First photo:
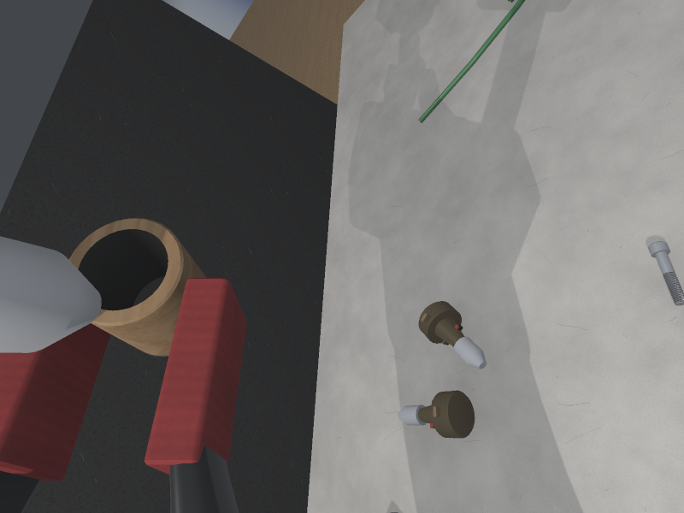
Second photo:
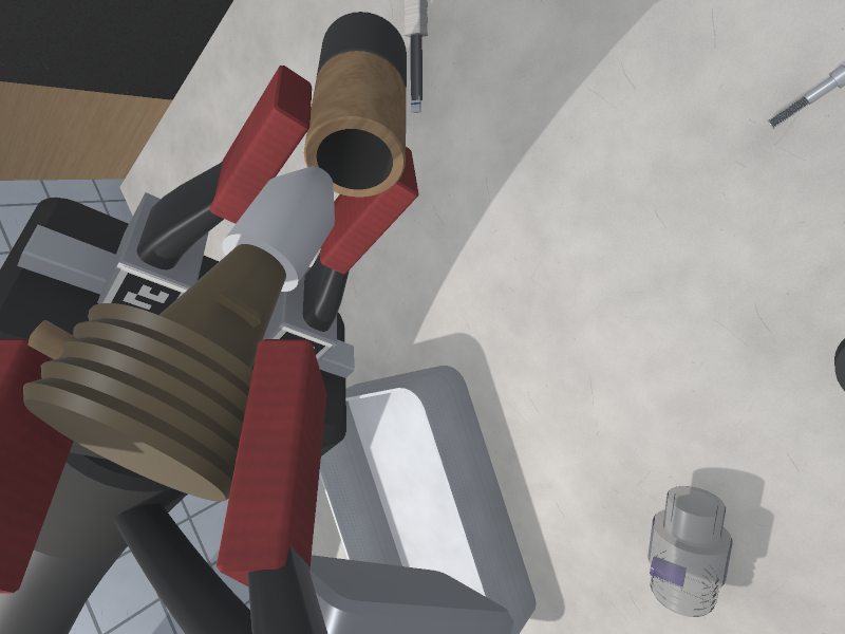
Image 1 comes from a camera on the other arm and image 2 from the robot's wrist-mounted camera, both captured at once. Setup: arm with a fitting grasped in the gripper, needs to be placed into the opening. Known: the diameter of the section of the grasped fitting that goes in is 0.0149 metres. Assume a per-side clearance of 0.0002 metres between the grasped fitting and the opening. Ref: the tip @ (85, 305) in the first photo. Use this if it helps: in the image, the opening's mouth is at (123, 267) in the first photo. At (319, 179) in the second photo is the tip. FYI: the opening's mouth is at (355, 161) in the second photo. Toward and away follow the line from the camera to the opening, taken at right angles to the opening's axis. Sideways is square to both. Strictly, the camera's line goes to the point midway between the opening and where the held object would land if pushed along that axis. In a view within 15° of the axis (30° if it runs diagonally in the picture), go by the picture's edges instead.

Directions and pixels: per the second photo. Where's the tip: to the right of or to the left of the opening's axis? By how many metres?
left, 0.0067 m

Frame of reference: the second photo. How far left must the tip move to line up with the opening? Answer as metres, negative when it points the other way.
-0.0067

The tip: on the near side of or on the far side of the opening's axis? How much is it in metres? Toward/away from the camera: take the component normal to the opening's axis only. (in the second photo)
far side, 0.0048 m

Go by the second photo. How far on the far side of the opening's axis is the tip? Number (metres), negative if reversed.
0.0048

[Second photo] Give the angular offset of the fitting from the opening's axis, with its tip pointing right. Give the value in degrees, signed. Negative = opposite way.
20

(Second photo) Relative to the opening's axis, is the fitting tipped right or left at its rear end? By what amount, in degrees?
left, 20°

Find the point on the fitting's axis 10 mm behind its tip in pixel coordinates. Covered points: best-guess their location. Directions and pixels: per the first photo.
(25, 298)

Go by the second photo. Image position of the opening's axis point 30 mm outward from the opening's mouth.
(344, 279)

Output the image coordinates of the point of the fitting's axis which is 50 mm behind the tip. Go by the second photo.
(176, 386)

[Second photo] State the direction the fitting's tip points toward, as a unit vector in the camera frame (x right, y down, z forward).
[0.33, -0.78, 0.54]

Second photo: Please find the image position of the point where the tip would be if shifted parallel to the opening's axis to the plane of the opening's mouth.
(319, 173)

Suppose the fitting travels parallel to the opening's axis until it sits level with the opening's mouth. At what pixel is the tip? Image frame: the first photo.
(90, 309)
